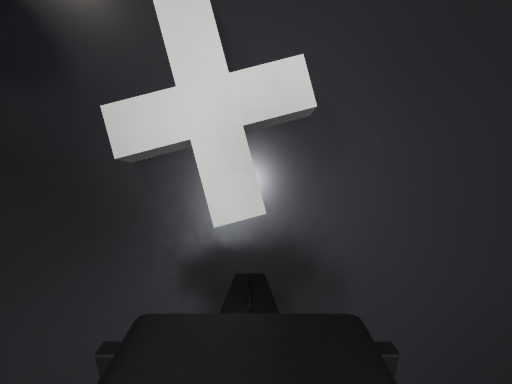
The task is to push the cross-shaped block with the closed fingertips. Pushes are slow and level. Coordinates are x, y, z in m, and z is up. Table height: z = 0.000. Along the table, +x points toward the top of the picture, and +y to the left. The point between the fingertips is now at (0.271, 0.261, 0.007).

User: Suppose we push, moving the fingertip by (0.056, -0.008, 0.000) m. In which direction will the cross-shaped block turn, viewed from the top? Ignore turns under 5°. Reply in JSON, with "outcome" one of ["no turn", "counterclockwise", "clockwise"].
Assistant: {"outcome": "counterclockwise"}

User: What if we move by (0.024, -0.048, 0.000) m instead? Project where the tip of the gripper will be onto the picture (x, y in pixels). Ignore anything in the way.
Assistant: (337, 236)

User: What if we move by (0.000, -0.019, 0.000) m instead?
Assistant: (284, 280)

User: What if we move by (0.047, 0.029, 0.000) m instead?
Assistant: (197, 194)
